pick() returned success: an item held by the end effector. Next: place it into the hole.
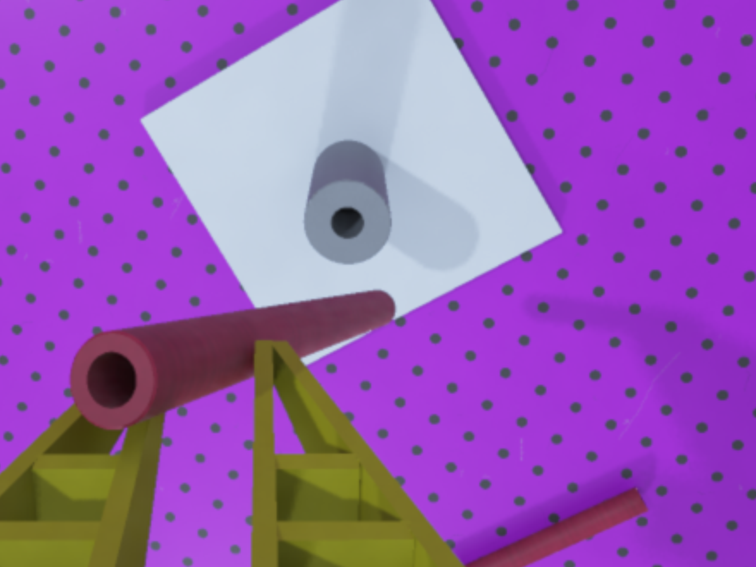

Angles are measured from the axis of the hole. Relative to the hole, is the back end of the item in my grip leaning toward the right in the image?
No
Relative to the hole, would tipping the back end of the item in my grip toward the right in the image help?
Yes
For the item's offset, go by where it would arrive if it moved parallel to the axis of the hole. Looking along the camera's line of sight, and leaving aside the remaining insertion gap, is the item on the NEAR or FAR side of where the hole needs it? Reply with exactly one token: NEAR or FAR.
FAR
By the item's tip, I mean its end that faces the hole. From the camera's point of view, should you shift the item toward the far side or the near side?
The near side
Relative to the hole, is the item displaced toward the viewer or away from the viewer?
Away from the viewer
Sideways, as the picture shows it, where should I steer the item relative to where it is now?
Further left
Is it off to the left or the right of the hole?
right
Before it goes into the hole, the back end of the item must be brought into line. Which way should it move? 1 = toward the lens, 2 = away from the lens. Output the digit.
2
